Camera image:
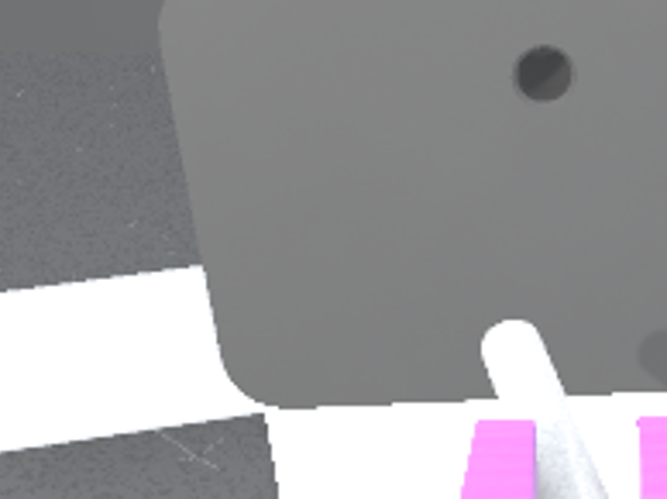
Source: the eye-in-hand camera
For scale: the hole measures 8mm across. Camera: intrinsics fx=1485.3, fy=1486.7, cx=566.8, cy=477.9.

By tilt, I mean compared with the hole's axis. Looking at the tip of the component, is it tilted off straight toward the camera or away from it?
Toward

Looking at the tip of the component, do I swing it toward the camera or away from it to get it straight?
Away

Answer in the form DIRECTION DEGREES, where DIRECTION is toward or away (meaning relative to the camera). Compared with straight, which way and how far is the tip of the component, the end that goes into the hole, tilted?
toward 4

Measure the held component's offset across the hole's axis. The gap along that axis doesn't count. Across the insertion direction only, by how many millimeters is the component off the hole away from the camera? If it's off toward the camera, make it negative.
+19 mm

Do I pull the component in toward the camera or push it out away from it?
Pull it in toward the camera, 19 mm.

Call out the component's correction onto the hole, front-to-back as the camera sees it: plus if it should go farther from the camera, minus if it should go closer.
-19 mm

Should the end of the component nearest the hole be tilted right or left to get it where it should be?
right

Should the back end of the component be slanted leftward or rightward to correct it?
It should be slanted leftward.

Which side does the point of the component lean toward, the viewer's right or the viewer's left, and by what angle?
The viewer's left, 12°

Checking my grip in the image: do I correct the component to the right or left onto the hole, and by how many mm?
Right, 6 mm

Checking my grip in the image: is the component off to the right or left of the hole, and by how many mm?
Left, 6 mm

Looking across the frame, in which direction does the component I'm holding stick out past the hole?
To the left.
